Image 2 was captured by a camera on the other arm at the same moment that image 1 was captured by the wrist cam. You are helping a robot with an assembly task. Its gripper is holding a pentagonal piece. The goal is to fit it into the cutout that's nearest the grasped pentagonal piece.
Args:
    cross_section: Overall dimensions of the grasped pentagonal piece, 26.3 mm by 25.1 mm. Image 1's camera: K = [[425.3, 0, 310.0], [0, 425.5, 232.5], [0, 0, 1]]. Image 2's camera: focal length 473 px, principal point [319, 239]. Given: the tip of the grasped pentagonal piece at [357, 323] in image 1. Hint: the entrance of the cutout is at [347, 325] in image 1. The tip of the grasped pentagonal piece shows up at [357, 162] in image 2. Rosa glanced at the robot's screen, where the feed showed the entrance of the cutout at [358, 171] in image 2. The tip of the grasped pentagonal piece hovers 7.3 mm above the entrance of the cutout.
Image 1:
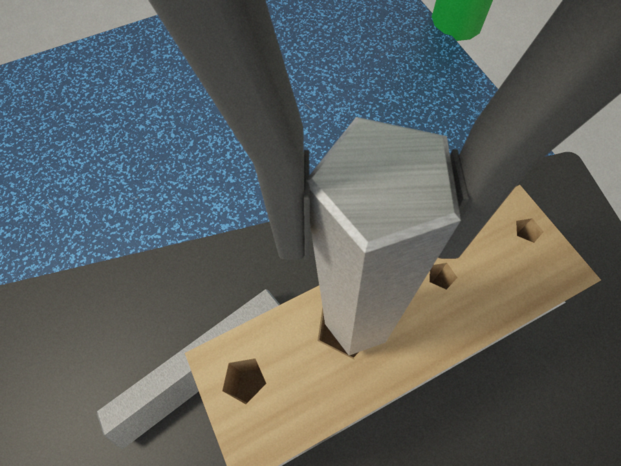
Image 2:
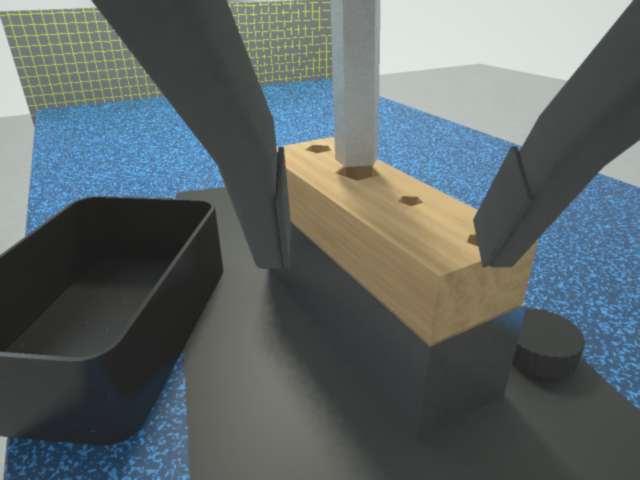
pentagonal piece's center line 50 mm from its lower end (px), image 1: [363, 292]
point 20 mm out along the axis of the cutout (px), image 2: [359, 139]
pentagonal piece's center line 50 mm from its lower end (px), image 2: [356, 74]
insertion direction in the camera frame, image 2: [0.01, 0.87, 0.49]
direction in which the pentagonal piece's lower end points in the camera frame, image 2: [0.04, 0.89, 0.45]
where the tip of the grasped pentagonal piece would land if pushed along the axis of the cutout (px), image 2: [357, 173]
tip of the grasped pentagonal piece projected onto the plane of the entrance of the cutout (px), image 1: [356, 327]
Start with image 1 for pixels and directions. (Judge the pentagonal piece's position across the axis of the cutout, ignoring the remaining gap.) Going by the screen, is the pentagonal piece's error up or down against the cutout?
The error is down on the screen.
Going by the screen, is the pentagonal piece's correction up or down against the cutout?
The correction is up on the screen.
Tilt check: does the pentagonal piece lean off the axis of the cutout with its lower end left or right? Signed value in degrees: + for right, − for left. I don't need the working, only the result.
2
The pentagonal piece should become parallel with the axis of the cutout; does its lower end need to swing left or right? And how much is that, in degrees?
left, 2 degrees
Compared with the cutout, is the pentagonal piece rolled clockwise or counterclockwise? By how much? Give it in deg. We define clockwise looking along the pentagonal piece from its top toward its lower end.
clockwise, 27 degrees
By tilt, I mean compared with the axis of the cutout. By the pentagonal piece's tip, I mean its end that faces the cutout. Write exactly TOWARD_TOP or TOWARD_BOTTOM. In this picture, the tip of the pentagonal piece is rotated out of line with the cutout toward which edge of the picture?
TOWARD_TOP
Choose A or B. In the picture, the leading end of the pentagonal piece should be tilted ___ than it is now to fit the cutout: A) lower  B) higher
A
